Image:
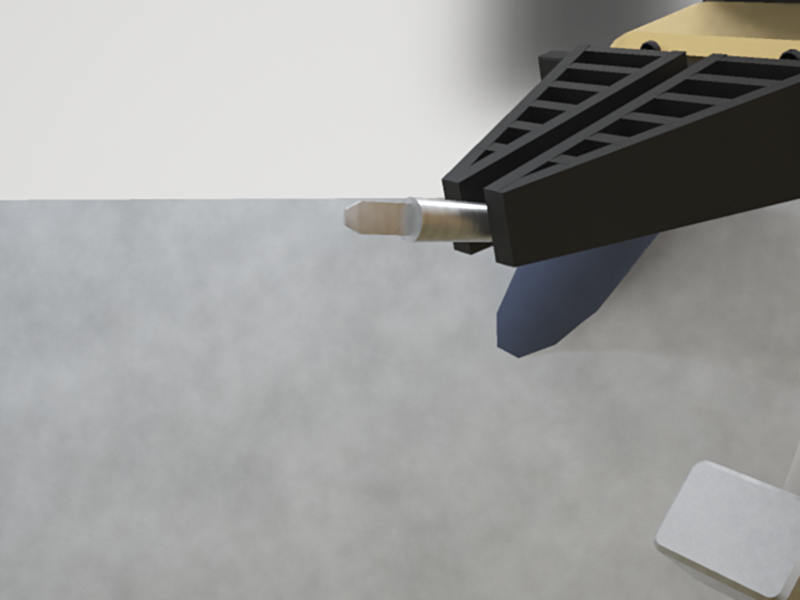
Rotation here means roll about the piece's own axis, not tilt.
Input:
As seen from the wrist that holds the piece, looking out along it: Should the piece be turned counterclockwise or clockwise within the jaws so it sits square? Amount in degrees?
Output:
12° counterclockwise
